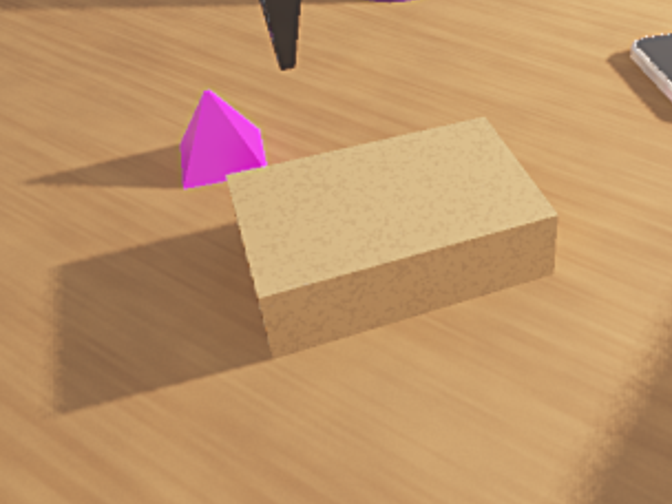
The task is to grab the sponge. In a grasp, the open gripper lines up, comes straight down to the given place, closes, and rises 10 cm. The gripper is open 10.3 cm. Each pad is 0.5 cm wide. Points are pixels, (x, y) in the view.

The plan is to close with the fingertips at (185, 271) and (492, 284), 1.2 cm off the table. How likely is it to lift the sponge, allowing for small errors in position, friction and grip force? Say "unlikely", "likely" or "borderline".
unlikely
